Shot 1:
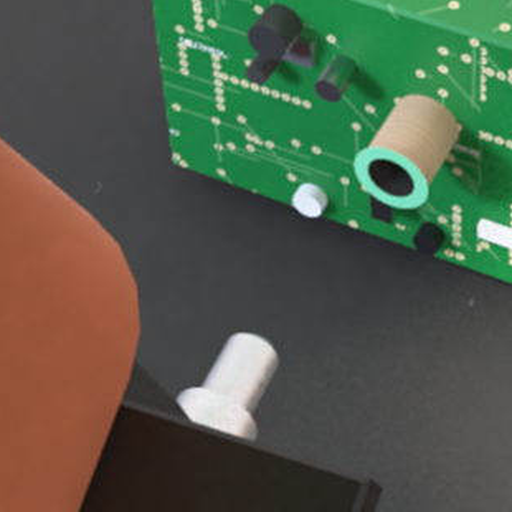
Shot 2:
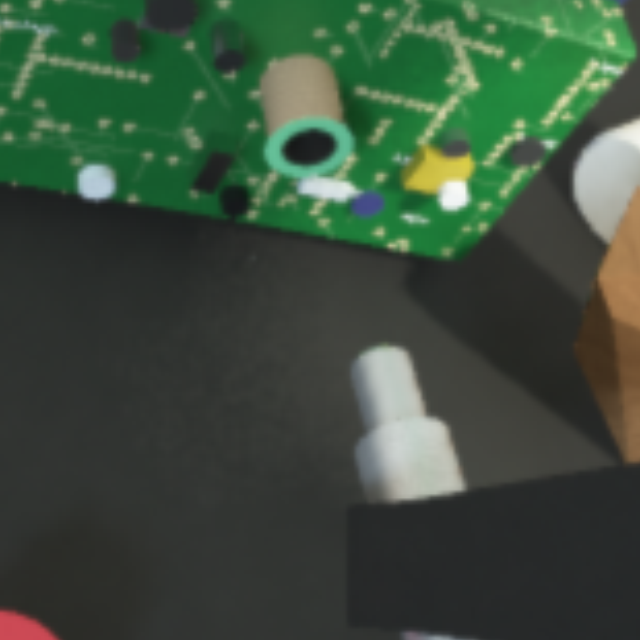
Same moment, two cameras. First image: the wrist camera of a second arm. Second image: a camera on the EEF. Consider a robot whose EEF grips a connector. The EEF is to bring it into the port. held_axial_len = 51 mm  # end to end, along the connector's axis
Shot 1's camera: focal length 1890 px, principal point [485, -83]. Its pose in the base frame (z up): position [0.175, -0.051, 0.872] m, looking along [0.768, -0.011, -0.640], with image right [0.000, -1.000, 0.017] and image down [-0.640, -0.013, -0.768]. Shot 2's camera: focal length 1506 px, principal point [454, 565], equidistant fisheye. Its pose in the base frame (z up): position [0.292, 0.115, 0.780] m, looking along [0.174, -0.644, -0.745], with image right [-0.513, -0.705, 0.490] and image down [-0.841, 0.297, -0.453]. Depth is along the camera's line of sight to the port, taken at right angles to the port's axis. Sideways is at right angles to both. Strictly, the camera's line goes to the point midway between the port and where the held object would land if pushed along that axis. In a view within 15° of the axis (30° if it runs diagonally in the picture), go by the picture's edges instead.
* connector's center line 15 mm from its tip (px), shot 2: [403, 449]
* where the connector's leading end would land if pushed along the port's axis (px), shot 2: [330, 113]
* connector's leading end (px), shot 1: [256, 346]
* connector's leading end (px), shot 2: [377, 357]
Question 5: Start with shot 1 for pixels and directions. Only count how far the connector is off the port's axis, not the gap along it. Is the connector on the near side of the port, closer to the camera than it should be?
Yes
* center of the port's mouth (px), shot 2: [309, 147]
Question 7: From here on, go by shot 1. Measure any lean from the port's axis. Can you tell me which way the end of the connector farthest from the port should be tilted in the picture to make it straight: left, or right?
Left
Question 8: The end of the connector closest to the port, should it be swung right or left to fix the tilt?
It should be swung right.
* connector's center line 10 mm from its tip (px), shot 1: [228, 396]
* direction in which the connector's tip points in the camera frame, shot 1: [0.33, -0.59, 0.73]
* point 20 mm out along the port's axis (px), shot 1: [338, 259]
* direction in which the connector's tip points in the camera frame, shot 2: [-0.25, -0.89, 0.38]
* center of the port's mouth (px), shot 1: [391, 177]
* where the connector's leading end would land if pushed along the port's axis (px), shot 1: [388, 144]
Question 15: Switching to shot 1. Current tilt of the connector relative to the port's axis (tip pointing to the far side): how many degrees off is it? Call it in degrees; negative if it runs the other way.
2
